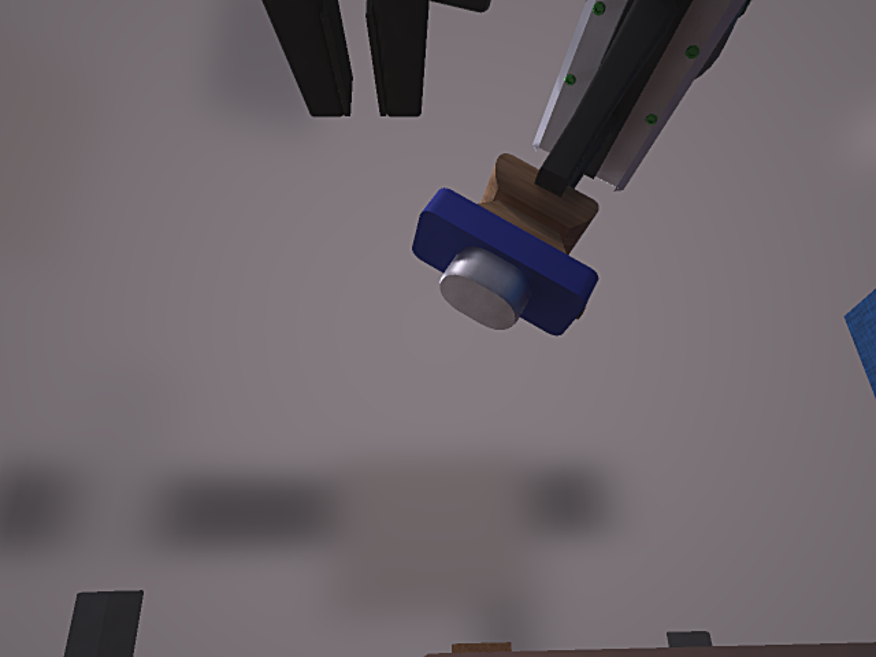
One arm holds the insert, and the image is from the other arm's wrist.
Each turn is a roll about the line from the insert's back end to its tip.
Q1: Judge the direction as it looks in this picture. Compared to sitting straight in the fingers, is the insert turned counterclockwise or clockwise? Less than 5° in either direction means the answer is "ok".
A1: ok

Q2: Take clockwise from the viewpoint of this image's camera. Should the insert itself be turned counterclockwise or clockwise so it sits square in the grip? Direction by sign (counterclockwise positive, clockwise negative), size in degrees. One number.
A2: 2

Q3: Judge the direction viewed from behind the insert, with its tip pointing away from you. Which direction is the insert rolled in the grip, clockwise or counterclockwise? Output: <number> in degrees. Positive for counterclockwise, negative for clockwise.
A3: 2
